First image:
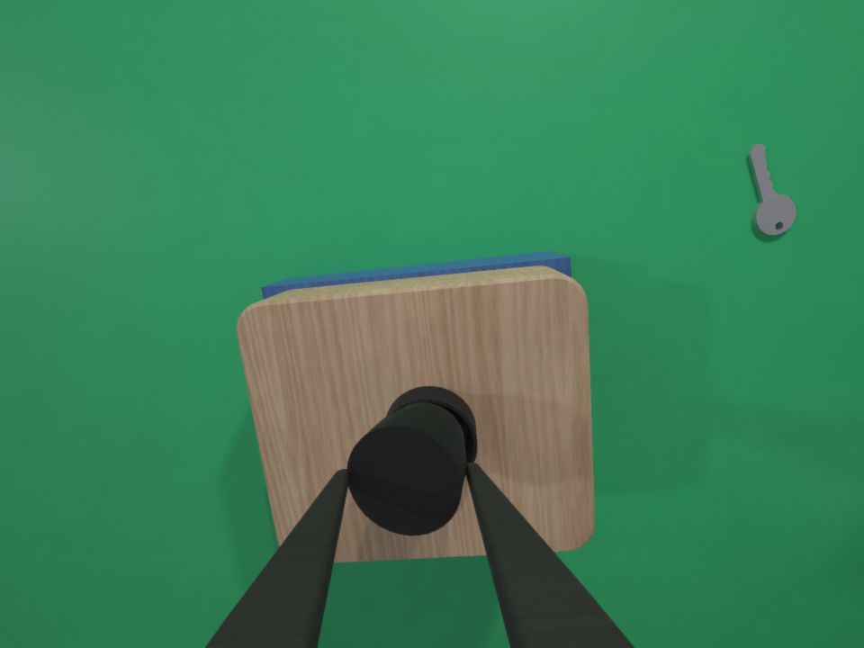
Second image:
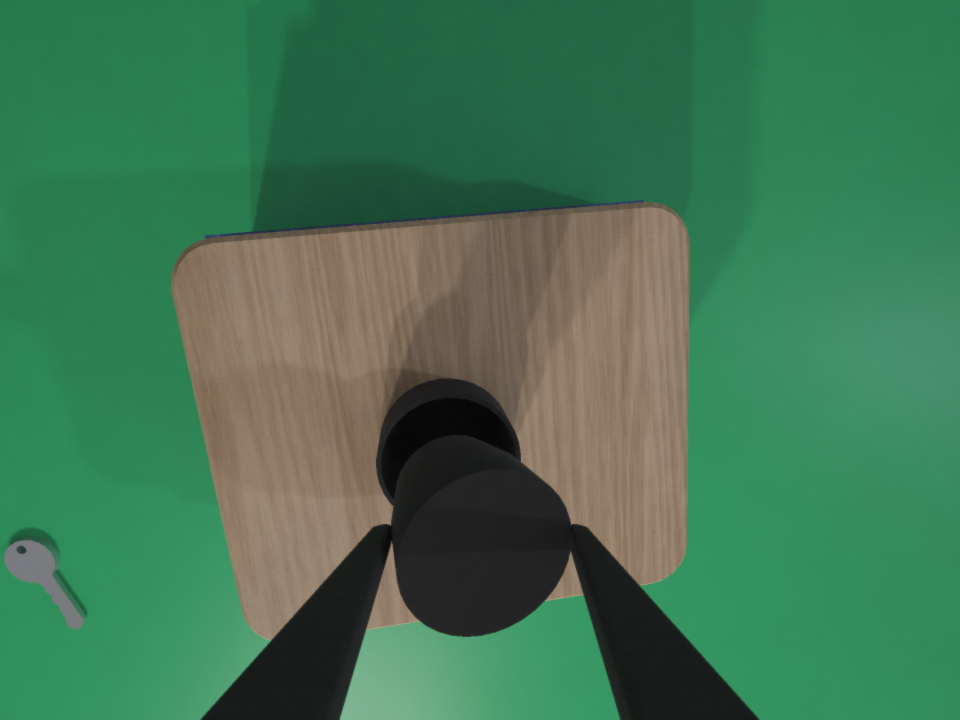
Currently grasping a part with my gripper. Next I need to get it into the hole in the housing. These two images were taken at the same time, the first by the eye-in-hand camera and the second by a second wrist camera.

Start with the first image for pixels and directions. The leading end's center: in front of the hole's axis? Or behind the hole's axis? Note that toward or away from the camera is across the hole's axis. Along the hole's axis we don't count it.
in front

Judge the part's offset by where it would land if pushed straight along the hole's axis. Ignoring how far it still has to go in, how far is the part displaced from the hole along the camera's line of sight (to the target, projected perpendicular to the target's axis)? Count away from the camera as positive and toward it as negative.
-4.7 mm

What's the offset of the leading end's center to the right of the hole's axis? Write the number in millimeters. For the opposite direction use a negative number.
-0.8

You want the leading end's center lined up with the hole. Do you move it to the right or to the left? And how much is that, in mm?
right, 0.8 mm

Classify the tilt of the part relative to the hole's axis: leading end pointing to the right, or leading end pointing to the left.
right

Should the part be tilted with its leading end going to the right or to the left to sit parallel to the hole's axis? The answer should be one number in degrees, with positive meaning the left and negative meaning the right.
10

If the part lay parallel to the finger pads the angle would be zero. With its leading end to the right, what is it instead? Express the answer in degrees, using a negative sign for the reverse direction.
17
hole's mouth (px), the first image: [427, 446]
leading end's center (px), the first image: [426, 438]
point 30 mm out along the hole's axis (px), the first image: [420, 494]
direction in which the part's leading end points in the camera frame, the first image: [0.23, -0.20, 0.95]
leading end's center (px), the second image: [451, 487]
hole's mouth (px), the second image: [449, 462]
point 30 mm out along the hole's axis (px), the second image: [460, 528]
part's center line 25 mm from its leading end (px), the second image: [483, 546]
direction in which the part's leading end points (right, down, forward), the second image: [-0.30, -0.21, 0.93]
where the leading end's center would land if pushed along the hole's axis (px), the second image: [450, 480]
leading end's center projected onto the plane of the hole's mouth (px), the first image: [427, 433]
